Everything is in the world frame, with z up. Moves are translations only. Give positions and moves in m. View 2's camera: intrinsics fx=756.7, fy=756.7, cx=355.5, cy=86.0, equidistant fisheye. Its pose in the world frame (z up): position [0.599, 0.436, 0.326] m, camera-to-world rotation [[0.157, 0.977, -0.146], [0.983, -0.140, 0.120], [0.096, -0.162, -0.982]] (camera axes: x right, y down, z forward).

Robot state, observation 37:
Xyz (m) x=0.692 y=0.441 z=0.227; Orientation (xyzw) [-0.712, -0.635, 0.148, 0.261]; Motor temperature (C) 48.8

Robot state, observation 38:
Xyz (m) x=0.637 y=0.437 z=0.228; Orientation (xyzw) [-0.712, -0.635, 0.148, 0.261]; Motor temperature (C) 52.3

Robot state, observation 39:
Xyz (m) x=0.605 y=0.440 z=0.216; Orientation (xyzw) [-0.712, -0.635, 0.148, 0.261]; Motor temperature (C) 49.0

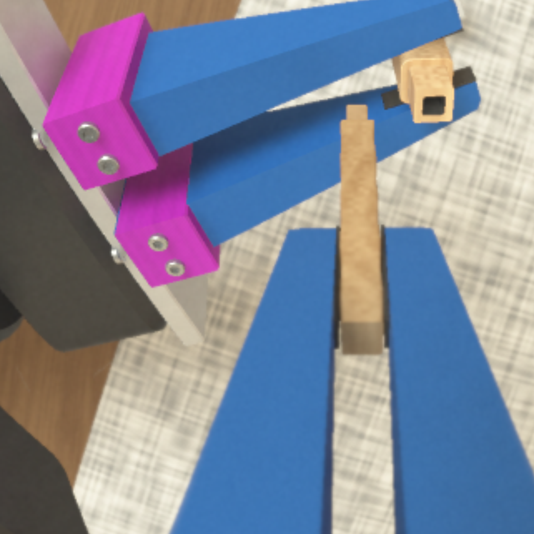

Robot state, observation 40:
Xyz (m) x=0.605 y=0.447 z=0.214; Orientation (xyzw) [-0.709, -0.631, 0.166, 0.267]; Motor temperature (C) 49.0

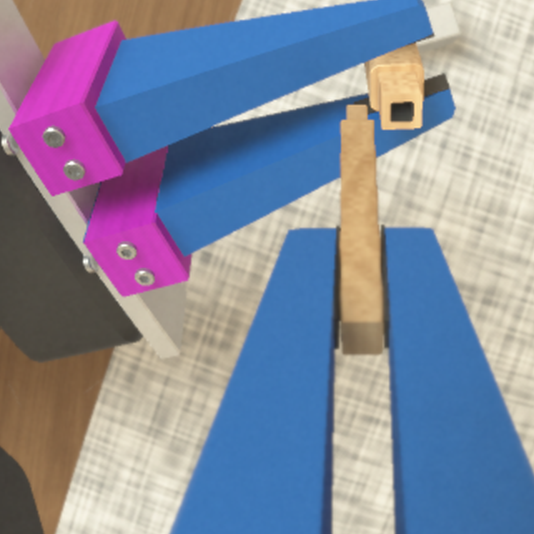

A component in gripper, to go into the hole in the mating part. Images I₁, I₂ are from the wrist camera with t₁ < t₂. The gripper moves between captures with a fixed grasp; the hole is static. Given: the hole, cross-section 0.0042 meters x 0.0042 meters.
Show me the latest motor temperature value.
49.0 C
